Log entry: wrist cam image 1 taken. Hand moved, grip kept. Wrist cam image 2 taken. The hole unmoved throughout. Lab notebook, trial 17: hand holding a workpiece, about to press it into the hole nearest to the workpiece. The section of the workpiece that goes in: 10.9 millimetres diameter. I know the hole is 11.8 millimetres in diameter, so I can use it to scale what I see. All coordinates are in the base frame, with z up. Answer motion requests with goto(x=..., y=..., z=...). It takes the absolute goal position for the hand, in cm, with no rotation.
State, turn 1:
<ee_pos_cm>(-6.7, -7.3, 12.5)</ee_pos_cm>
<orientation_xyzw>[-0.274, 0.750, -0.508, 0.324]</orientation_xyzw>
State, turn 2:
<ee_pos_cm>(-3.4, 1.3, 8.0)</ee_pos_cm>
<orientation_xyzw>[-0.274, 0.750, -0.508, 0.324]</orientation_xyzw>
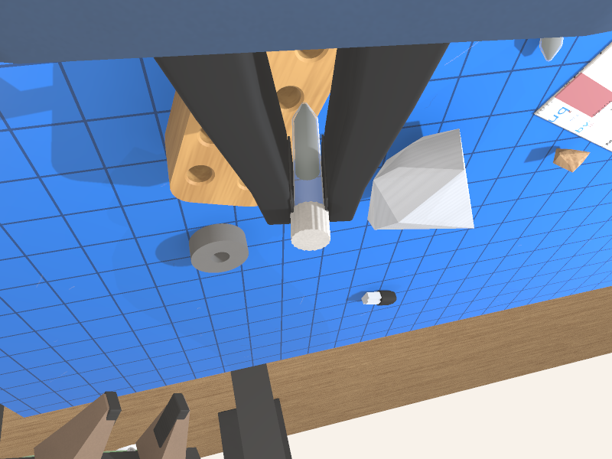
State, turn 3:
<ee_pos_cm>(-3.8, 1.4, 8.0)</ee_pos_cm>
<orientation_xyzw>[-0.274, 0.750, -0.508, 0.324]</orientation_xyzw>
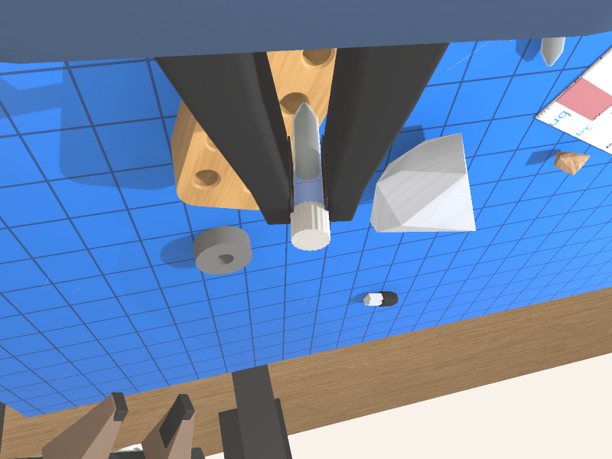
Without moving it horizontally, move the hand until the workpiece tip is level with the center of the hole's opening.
goto(x=-3.8, y=1.4, z=7.8)
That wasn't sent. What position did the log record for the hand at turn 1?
(-6.7, -7.3, 12.5)
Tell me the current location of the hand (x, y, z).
(-3.8, 1.4, 8.0)
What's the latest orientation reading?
[-0.274, 0.750, -0.508, 0.324]
